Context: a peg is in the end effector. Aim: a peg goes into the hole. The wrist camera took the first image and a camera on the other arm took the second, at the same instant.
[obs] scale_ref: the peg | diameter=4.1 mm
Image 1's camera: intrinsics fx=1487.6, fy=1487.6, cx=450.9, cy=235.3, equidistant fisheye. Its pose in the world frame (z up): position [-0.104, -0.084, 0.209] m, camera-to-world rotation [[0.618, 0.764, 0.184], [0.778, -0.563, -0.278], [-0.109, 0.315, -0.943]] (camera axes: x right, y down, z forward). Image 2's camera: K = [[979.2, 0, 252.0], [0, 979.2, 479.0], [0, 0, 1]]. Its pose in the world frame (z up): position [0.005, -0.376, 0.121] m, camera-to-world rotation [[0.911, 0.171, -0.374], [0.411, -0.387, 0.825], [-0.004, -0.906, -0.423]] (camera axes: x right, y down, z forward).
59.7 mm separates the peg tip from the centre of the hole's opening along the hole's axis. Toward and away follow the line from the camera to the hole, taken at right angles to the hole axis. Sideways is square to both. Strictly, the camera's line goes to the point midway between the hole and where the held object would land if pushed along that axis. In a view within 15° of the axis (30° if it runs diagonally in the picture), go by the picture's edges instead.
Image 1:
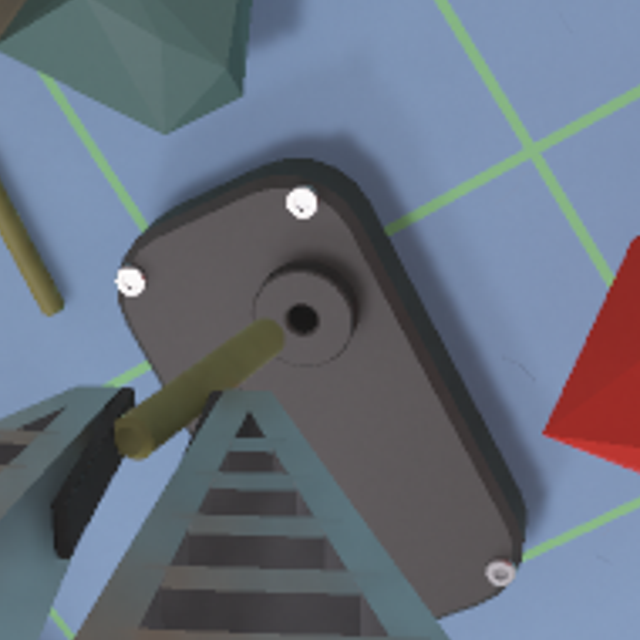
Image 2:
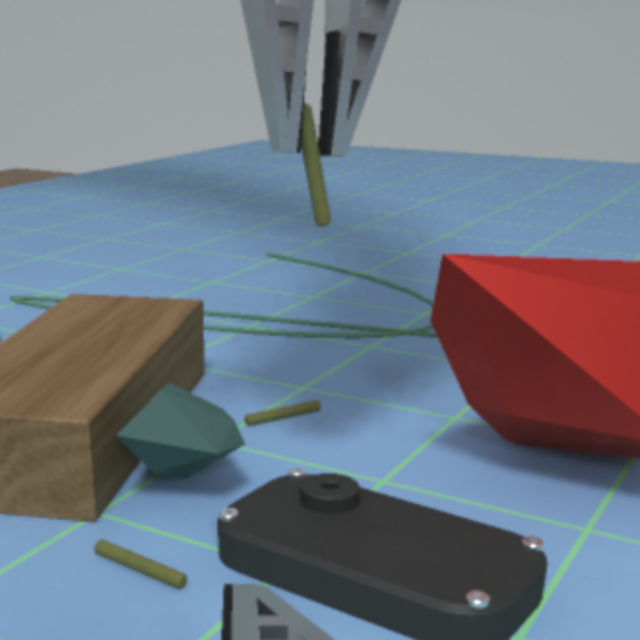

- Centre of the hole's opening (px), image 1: (302, 319)
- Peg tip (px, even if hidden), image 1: (269, 334)
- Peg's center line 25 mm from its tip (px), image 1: (148, 426)
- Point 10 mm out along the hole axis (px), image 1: (287, 346)
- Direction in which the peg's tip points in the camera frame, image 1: [0.31, -0.26, 0.92]
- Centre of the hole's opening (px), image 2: (330, 484)
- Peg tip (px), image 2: (323, 225)
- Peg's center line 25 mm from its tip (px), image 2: (305, 121)
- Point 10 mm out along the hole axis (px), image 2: (331, 448)
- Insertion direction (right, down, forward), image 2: [0.00, 0.91, 0.42]
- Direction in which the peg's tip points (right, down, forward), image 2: [0.21, 0.86, 0.46]
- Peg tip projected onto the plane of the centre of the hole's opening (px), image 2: (317, 446)
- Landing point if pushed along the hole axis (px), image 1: (366, 170)
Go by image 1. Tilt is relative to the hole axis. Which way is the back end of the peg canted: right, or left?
It's canted left.
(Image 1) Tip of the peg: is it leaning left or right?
Right.
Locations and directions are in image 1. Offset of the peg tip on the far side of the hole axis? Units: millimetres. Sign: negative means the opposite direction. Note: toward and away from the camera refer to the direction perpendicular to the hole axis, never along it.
-24.4
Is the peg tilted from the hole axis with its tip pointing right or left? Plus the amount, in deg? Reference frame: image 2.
Right, 12 degrees
